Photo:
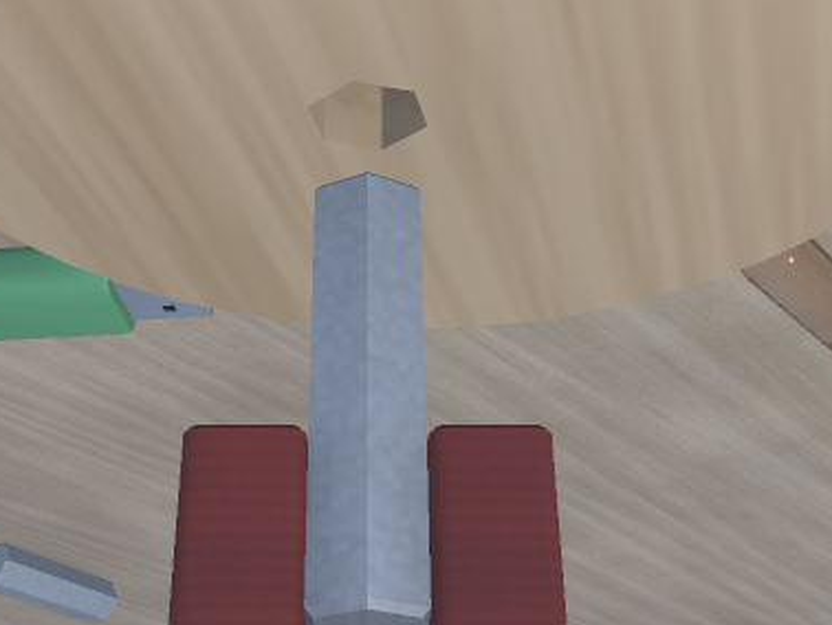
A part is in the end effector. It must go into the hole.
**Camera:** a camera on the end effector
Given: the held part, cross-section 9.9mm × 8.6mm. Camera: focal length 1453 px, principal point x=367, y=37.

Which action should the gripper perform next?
Turn the part 14° counterclockwise, as seen from its back end. Then push it straight in.
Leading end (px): x=367, y=199
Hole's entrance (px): x=368, y=116
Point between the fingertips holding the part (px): x=367, y=456
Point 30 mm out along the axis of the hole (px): x=368, y=454
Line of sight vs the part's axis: 59°
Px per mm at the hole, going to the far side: 6.5
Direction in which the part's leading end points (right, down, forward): [0.00, -0.80, 0.61]
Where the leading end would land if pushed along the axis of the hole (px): x=367, y=116
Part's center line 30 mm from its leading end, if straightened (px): x=367, y=568
